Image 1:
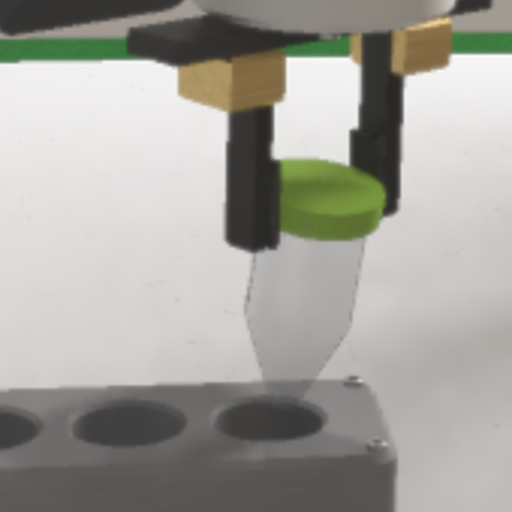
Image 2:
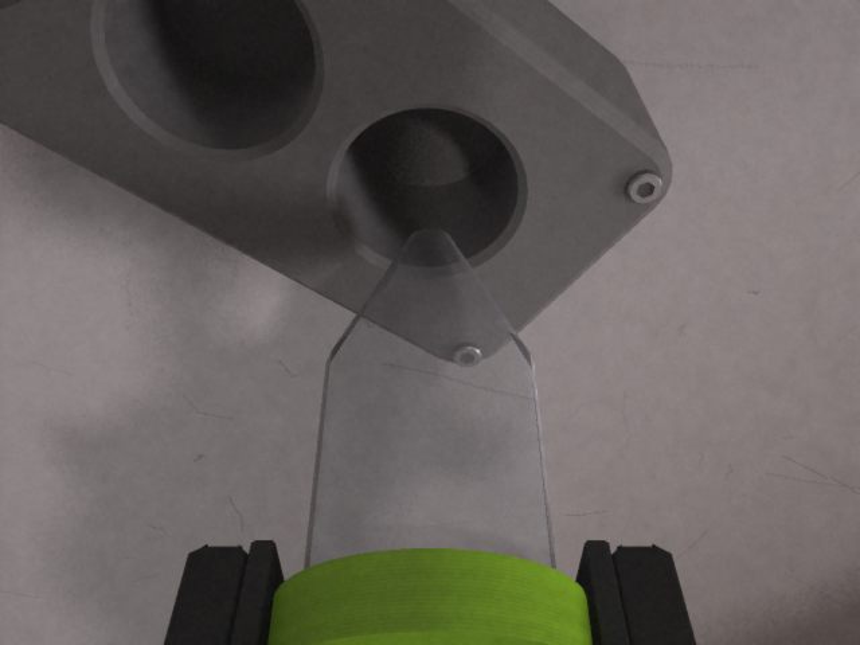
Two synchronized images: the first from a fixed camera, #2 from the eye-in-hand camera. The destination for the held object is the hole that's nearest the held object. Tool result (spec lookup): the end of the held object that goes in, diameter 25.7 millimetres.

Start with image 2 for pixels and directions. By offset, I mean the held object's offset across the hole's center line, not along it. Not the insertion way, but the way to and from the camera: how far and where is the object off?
4.4 mm too far from the camera
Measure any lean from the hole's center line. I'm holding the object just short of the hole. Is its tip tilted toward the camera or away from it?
Toward the camera.
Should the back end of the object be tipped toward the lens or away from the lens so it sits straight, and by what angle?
Toward the lens, 10°
